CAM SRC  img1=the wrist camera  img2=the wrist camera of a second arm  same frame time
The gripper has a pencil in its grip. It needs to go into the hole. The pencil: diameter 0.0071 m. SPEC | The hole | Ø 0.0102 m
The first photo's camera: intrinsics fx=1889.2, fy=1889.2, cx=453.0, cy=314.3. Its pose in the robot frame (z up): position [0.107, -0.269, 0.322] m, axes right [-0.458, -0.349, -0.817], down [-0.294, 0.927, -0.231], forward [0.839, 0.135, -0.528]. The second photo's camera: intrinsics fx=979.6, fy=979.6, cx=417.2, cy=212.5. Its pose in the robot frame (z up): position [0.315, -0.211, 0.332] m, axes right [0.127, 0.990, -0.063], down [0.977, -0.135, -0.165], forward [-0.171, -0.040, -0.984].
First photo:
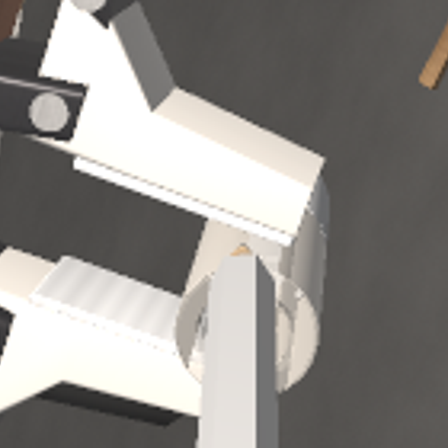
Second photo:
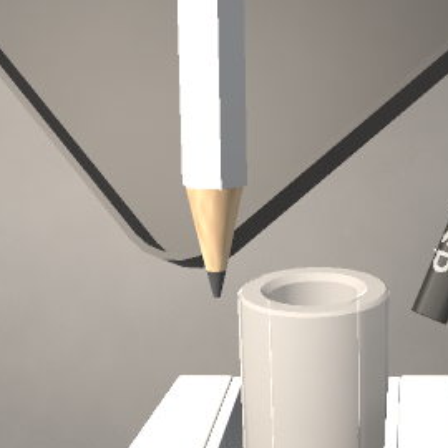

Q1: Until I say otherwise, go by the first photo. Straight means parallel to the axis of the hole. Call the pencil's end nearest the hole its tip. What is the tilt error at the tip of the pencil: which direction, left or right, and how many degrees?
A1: Left, 3.6°
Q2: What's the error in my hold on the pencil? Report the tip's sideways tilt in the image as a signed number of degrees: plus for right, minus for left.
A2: -3.6°
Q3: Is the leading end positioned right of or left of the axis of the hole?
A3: Left
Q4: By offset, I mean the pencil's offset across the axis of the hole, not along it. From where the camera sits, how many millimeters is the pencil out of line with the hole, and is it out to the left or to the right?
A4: 2.6 mm, to the left
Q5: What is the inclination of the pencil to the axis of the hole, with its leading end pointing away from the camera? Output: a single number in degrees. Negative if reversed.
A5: -0.8
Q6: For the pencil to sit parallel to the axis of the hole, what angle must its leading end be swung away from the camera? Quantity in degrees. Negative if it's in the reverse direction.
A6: 0.8
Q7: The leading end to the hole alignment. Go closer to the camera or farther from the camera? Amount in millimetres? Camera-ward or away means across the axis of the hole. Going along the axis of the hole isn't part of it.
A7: Farther, 10.4 mm
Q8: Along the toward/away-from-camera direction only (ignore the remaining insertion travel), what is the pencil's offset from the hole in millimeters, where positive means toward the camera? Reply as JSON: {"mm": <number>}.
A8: {"mm": 10.4}
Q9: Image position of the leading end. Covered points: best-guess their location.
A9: (243, 247)
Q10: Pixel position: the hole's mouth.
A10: (246, 335)
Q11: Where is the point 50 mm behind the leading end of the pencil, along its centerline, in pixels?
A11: (238, 417)
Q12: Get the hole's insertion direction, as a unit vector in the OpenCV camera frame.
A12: [-0.04, -0.31, 0.95]
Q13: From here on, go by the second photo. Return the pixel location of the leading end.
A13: (217, 297)
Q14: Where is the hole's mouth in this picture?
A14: (314, 288)
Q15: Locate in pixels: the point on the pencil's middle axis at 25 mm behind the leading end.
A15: (211, 62)
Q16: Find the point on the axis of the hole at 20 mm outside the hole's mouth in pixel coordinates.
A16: (311, 109)
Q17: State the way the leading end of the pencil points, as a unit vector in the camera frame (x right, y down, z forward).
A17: [-0.02, 0.98, 0.18]
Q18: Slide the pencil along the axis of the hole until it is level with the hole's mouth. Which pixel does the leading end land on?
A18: (217, 298)
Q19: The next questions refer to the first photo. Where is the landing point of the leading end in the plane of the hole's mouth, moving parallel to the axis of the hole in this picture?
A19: (243, 246)
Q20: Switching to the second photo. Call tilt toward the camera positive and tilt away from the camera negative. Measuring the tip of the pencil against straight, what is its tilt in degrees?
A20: +3.5°
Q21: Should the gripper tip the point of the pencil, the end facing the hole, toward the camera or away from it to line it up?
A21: Away from it
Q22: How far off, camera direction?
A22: 2.2 mm too close to the camera.
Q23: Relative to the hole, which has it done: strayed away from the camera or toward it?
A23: toward
